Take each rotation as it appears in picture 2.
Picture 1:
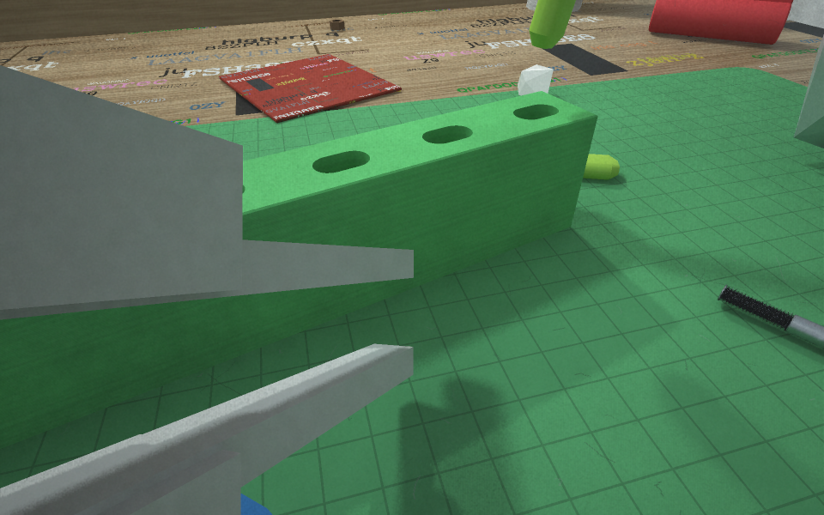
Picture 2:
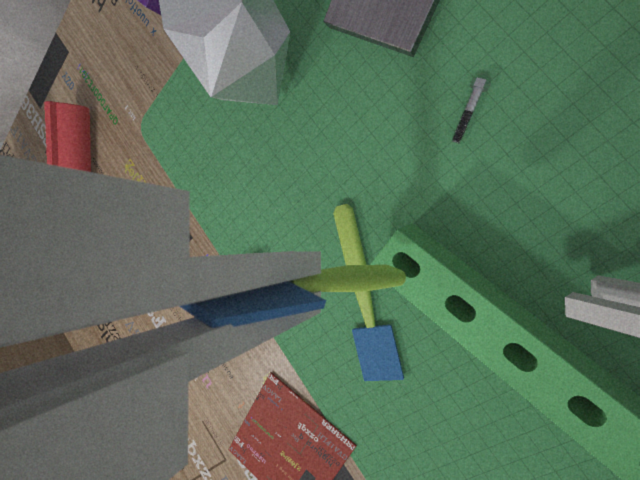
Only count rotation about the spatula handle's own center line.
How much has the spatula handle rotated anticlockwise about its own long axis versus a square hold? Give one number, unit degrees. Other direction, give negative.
-18
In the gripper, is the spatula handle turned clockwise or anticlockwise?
clockwise
